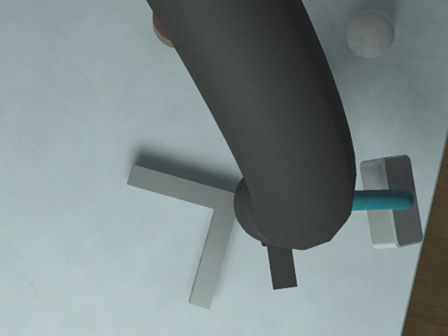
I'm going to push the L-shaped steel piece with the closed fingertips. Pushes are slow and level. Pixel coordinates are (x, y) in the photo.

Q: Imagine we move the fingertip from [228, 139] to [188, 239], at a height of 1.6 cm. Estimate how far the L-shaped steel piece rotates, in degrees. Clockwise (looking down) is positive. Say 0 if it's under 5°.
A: 0
